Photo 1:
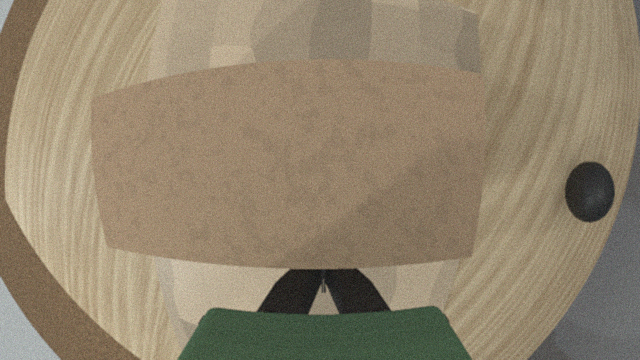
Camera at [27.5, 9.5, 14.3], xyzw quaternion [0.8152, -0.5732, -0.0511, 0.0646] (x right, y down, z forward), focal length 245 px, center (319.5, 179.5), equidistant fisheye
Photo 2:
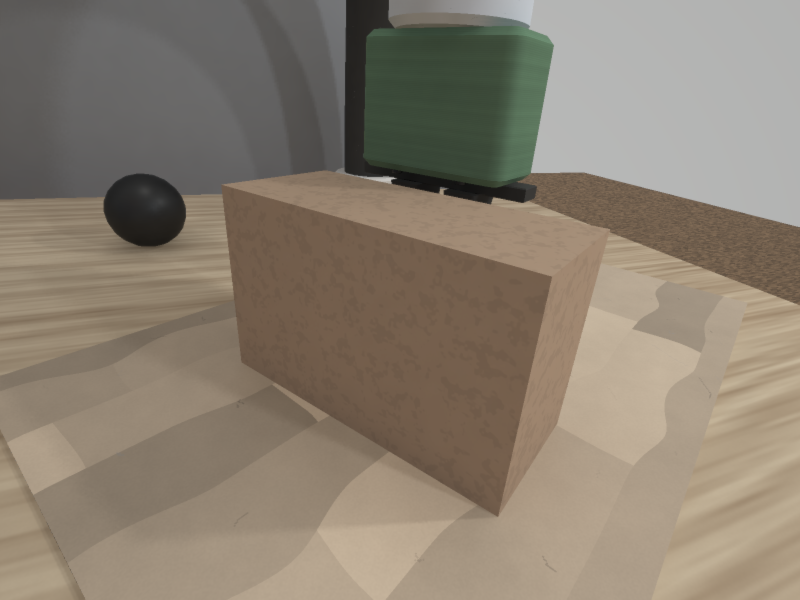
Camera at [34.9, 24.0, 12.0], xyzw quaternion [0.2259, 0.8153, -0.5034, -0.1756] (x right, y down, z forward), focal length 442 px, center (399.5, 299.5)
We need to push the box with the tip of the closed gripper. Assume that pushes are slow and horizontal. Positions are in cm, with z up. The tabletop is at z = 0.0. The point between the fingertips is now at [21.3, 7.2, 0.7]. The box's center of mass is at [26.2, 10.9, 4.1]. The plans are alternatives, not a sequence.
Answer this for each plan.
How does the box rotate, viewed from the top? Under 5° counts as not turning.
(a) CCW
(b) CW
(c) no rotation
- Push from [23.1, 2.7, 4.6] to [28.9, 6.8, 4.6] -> a
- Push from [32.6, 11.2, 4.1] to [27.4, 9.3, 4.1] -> b
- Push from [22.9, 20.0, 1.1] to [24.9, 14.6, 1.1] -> c
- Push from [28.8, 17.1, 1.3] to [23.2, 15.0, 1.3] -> a
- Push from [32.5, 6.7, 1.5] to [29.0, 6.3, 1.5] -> b
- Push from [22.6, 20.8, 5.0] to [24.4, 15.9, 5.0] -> c
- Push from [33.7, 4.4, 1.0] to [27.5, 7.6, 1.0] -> b
